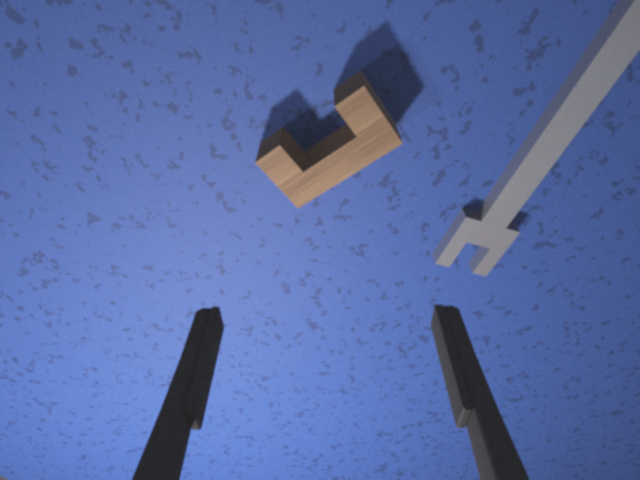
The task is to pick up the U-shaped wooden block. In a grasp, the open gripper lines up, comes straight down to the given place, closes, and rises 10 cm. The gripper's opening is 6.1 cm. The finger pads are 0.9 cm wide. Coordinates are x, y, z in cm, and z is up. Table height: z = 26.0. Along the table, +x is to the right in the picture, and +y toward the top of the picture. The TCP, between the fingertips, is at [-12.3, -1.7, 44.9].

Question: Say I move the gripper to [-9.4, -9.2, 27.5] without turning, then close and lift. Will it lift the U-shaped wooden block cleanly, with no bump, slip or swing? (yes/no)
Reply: no

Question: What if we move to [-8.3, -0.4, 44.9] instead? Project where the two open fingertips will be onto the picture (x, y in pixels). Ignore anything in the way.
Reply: [362, 285] and [588, 282]

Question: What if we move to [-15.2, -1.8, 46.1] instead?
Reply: [104, 351] and [330, 349]

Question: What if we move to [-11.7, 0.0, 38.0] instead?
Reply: [261, 153] and [418, 151]

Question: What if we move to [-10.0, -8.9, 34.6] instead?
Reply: [311, 264] and [416, 262]
